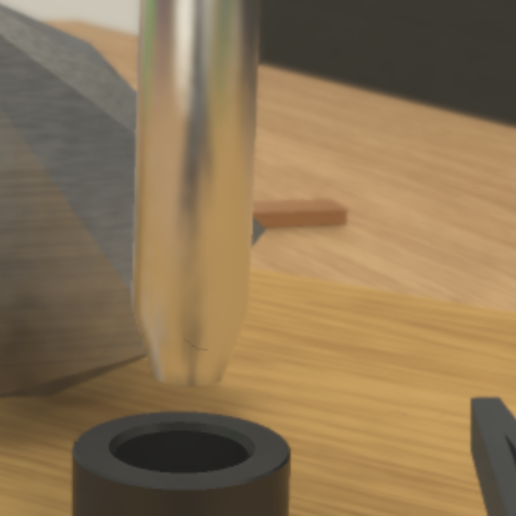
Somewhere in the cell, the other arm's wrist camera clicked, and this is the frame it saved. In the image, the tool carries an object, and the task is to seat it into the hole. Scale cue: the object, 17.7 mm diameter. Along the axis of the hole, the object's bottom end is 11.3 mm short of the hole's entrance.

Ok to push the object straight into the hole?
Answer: No. Tilt the object's top 3° towards the camera, pivoting on its leading end. Then guide it straight in.
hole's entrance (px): [182, 446]
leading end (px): [188, 376]
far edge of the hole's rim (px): [182, 424]
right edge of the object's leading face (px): [223, 377]
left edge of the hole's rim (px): [115, 445]
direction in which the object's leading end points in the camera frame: [-0.04, 0.98, 0.18]
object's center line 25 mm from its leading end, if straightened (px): [191, 215]
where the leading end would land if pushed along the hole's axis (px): [187, 446]
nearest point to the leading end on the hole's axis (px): [183, 376]
